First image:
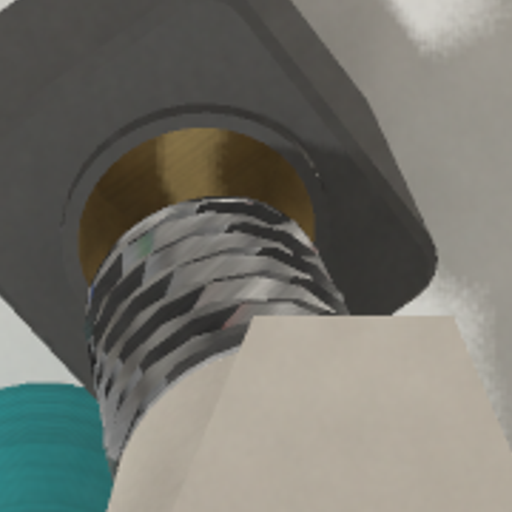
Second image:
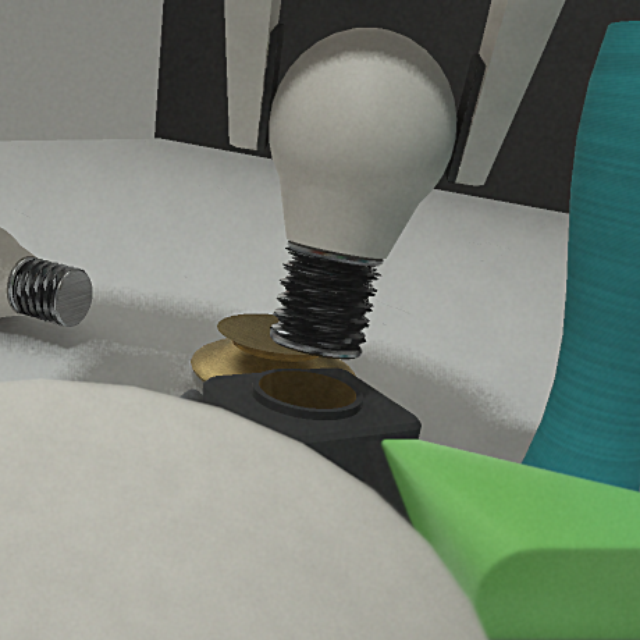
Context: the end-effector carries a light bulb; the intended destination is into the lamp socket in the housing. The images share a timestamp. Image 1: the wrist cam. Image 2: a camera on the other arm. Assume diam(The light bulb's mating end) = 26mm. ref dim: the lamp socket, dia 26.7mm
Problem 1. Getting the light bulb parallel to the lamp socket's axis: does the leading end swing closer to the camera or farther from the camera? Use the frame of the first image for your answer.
Farther
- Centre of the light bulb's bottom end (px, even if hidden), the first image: [204, 298]
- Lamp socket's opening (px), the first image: [197, 236]
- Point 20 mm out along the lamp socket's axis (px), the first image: [212, 340]
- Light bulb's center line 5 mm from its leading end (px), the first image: [214, 327]
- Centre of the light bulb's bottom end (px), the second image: [315, 346]
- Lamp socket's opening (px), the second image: [307, 388]
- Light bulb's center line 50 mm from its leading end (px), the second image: [357, 150]
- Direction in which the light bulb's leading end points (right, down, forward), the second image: [-0.18, 0.94, 0.30]
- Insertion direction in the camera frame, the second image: [-0.12, 0.91, 0.40]
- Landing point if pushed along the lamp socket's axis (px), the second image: [308, 389]
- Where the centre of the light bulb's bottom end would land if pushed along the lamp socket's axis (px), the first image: [196, 238]
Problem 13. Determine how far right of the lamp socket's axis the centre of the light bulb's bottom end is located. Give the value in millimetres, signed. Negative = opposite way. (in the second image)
0.2
